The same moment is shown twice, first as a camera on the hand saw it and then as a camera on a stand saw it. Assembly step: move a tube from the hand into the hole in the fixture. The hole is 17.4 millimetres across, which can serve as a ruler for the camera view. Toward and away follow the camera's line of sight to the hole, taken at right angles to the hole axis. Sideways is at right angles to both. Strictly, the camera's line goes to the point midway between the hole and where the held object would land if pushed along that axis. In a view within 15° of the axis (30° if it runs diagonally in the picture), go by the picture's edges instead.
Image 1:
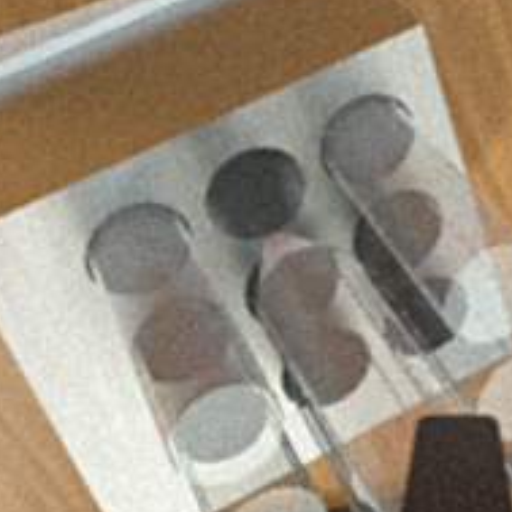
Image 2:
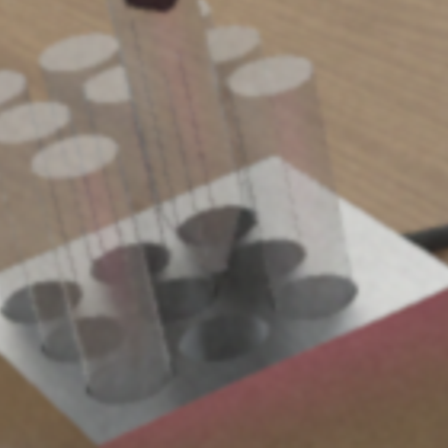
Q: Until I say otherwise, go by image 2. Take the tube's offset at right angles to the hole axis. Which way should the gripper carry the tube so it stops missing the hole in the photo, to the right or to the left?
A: It should carry it to the left.
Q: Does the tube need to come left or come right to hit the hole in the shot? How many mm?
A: Left, 2 mm
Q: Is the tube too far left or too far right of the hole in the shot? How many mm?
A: Right, 2 mm
